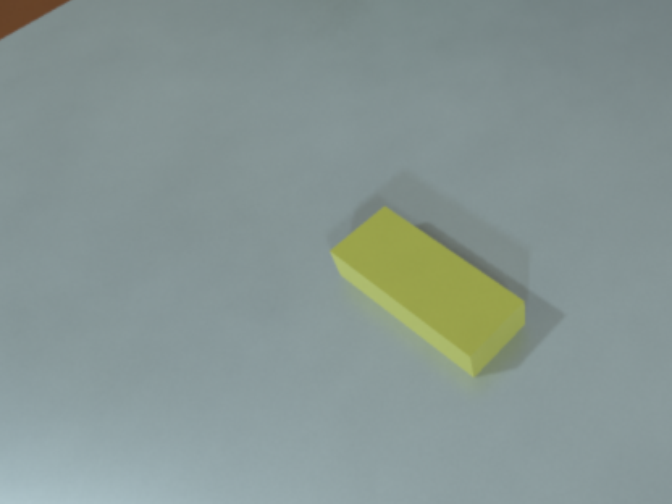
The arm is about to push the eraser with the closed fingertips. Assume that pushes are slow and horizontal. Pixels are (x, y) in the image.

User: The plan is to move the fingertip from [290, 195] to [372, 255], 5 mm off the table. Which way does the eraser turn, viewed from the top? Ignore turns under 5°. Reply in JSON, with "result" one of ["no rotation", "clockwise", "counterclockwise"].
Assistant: {"result": "no rotation"}
